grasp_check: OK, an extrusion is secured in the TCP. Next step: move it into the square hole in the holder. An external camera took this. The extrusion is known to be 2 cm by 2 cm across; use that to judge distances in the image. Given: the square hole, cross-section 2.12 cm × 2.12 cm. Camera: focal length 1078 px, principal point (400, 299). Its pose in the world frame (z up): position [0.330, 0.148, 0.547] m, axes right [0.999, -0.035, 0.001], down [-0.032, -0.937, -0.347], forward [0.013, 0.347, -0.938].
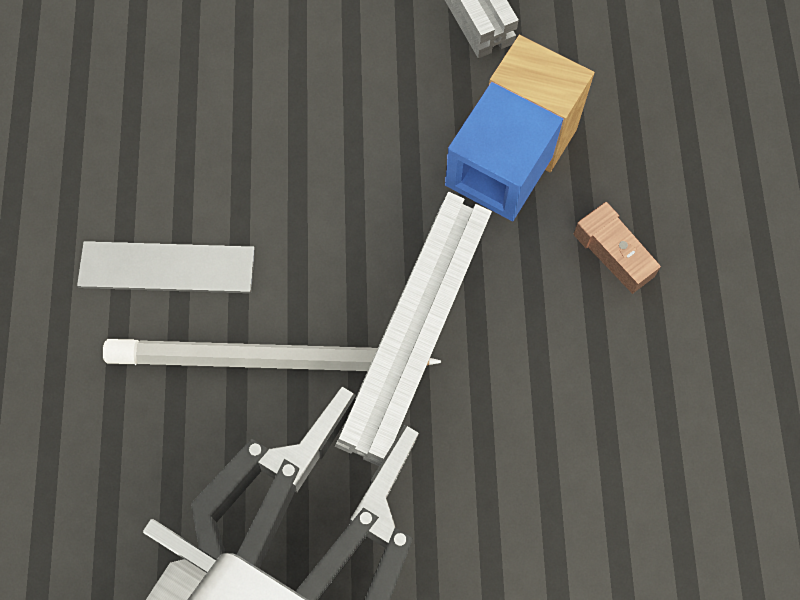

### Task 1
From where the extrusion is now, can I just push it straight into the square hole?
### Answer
No. Tilt the extrusion's rear end 8° left, pivoting on its leading end. Turn it 9° counterclockwise, as seen from its rear end. Shift the extrusion 4.4 mm to the far side. Then slide it straight in.
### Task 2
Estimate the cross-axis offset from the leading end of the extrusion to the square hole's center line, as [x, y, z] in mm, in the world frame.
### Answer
[-0.4, 0.3, -4.3]
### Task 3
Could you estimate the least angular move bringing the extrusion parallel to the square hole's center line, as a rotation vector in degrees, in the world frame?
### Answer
[0, 0, -8]
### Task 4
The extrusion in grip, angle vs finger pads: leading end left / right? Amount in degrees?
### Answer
8° left
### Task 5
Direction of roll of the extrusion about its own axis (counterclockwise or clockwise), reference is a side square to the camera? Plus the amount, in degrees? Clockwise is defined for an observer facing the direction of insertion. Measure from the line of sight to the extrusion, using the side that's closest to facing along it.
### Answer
3° clockwise
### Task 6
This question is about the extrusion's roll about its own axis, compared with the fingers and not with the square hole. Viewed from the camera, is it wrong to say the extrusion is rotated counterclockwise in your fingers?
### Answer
Yes
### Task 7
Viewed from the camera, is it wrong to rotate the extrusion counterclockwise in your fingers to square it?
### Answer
No
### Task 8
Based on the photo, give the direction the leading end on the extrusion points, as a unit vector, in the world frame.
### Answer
[0.42, 0.91, 0.01]
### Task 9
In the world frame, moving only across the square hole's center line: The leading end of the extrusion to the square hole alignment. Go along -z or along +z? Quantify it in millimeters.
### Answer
4.3 mm -z
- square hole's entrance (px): (481, 186)
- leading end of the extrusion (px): (465, 210)
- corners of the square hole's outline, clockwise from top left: (461, 163), (504, 186), (500, 207), (458, 185)
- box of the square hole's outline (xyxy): [458, 163, 504, 207]
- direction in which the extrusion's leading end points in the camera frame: [0.38, -0.87, 0.32]
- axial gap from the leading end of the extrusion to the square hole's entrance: 15.3 mm
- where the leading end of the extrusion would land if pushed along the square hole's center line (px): (482, 182)
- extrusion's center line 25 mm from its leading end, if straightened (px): (435, 256)
